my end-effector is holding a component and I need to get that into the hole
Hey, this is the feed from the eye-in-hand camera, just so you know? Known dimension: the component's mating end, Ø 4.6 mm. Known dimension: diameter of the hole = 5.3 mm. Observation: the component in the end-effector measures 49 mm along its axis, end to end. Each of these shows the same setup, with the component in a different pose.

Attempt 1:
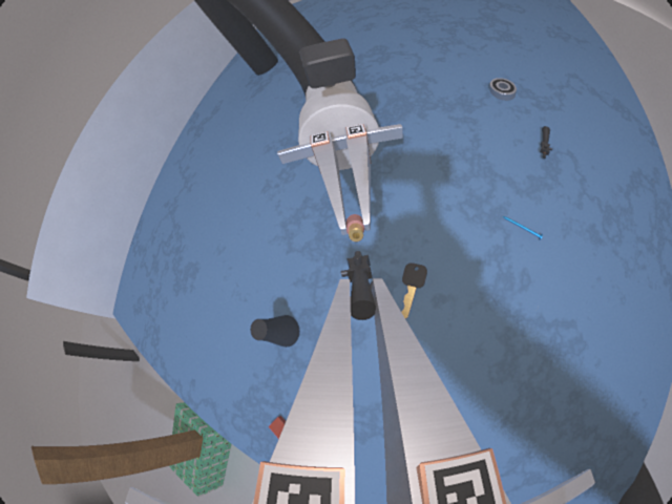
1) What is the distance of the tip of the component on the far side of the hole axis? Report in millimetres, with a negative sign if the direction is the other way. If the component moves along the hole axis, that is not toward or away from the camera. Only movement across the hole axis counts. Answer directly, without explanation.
-0.1
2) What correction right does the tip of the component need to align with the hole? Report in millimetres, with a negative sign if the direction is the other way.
0.0
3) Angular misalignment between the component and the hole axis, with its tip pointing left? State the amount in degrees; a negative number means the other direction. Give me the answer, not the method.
0
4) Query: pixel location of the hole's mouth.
x=356, y=235

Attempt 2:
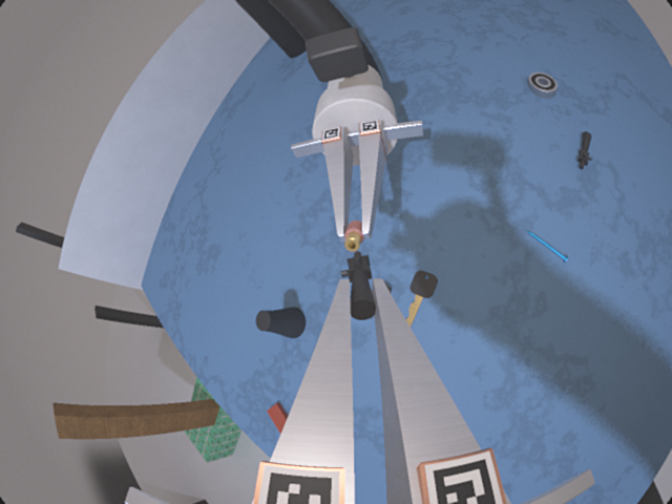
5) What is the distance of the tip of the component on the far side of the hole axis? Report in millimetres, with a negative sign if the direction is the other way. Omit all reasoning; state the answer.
-4.1
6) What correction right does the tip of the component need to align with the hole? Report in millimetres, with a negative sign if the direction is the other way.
-4.7
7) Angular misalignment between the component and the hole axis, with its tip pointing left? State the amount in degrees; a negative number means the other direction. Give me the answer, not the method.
9
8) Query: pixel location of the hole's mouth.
x=351, y=245

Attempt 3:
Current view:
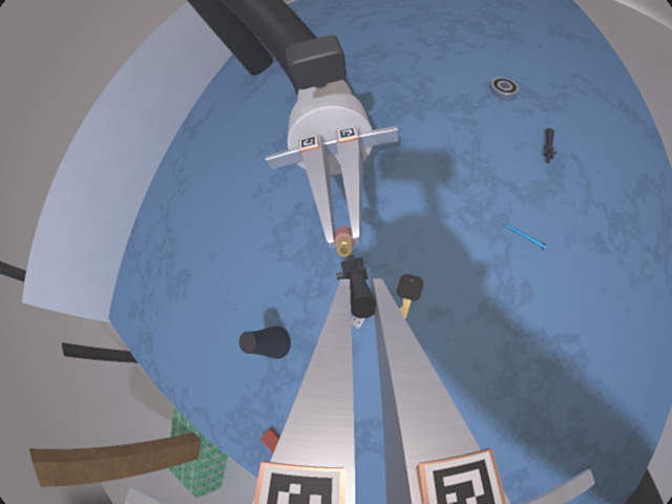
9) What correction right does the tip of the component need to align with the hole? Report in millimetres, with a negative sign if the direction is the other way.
-3.7
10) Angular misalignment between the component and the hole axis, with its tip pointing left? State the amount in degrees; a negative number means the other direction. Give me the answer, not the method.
6
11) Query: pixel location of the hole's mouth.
x=344, y=250

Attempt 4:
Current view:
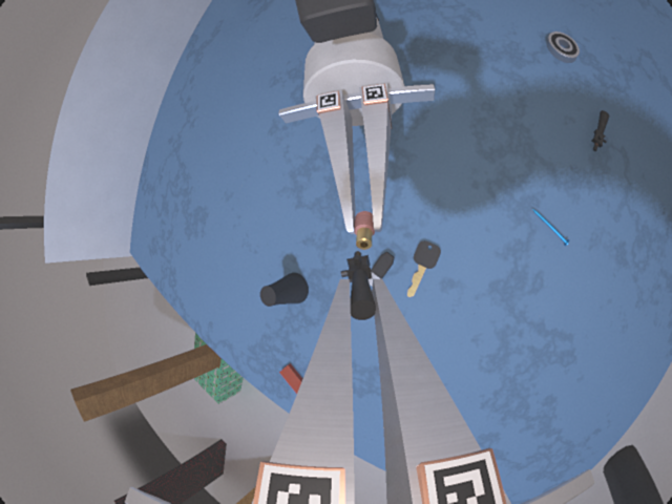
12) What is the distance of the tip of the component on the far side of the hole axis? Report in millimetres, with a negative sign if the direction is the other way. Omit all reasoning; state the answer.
-0.5
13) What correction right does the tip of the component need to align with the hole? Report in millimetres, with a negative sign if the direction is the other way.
3.3
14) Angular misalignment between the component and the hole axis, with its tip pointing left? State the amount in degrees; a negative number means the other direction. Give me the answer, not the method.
5
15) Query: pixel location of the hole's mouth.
x=363, y=244

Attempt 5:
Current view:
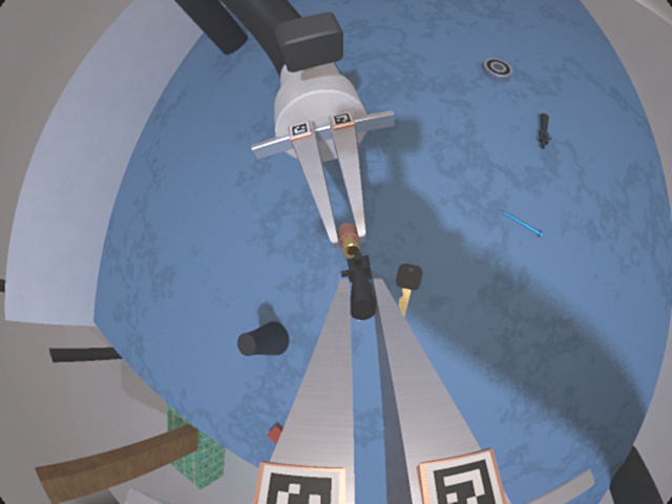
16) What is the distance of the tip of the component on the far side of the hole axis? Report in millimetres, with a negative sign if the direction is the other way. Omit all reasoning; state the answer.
2.4
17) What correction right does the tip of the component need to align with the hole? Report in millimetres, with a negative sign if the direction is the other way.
-3.3
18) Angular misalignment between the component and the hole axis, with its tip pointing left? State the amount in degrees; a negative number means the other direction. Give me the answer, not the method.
-4
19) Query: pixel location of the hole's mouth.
x=351, y=251

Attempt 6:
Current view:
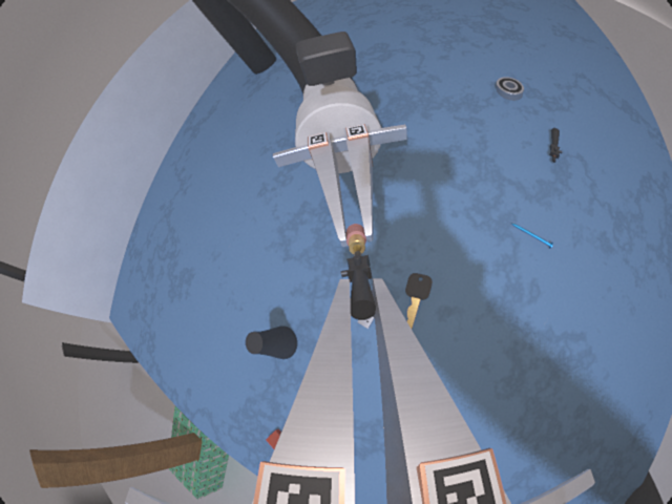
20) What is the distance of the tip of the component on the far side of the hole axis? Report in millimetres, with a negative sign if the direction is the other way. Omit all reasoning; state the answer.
0.0
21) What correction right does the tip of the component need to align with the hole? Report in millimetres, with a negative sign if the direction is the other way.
0.0
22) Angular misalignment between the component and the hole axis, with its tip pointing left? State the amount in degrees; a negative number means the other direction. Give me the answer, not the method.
0
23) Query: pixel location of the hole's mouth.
x=357, y=248

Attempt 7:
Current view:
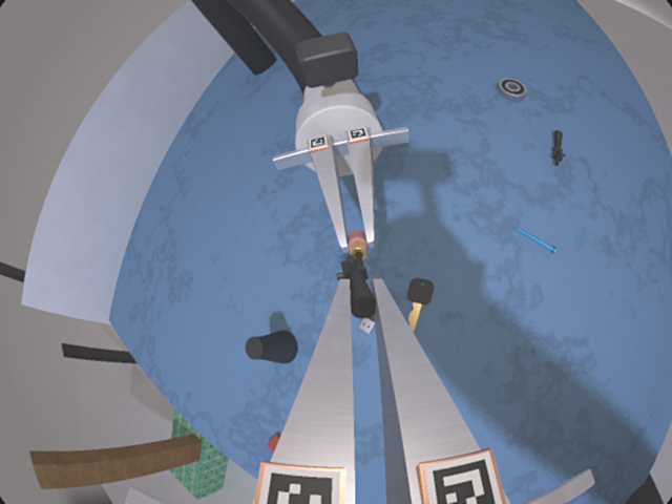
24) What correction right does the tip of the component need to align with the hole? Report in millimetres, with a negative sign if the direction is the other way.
5.1
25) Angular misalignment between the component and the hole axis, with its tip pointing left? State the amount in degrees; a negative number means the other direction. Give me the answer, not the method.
6
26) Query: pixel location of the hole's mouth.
x=358, y=255

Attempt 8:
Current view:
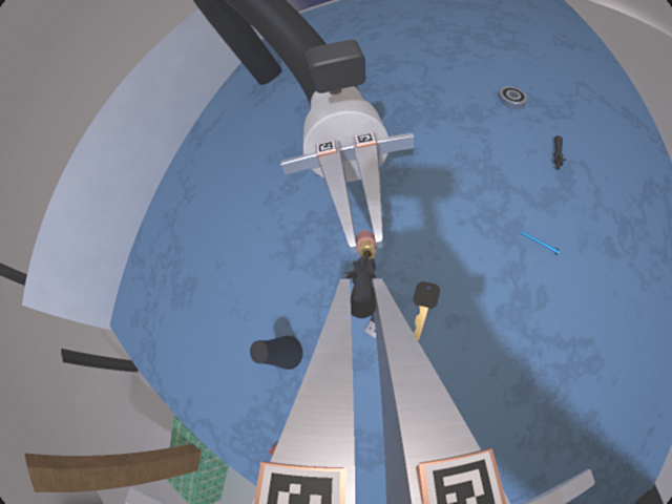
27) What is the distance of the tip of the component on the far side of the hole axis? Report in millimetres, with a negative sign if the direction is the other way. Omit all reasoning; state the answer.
0.5
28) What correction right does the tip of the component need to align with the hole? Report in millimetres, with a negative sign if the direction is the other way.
2.2
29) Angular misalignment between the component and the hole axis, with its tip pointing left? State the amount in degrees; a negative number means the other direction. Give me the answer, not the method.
-5
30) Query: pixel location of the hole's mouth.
x=367, y=254
